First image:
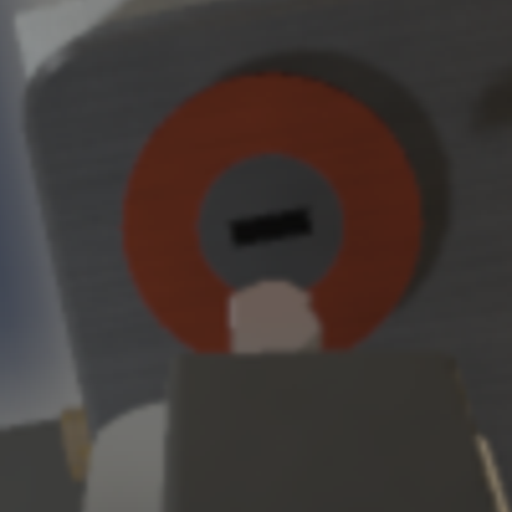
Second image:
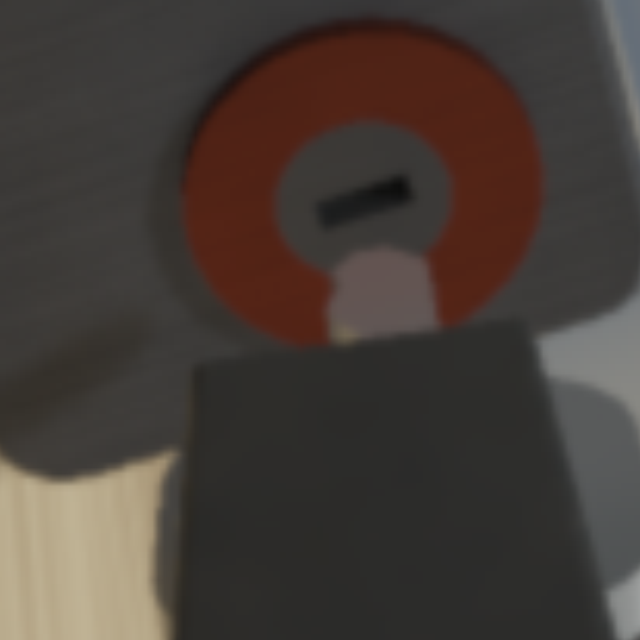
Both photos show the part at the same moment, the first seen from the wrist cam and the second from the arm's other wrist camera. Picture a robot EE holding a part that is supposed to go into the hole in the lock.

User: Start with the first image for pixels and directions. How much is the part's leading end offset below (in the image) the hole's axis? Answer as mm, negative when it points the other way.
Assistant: 3

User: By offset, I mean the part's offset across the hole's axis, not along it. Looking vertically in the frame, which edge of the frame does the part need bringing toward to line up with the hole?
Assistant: The top edge

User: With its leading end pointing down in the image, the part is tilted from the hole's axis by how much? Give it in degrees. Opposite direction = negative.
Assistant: -10.0

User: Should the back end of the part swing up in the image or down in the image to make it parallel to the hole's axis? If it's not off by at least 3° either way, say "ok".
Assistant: Up

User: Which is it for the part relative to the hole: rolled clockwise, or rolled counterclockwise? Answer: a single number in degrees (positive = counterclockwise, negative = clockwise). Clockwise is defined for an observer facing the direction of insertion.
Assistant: -10.6
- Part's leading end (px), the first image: (273, 295)
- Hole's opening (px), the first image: (270, 227)
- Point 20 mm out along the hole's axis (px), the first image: (270, 271)
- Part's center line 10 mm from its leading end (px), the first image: (277, 344)
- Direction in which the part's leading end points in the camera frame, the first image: [0.02, -0.46, 0.89]
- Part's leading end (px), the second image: (373, 265)
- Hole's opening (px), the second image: (363, 202)
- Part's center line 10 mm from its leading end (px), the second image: (381, 325)
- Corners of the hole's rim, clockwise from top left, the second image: (311, 203), (405, 172), (415, 200), (322, 231)
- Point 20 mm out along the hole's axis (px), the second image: (392, 356)
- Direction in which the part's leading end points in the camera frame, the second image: [0.02, -0.46, 0.89]
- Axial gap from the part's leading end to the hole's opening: 14 mm
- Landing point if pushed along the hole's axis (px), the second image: (354, 164)
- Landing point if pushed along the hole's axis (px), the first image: (273, 263)

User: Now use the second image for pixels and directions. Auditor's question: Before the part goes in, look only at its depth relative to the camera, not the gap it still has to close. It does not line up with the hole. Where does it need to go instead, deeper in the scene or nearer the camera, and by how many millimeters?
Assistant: Deeper in the scene, 3 mm

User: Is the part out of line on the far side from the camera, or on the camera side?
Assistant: On the camera side, 3 mm.
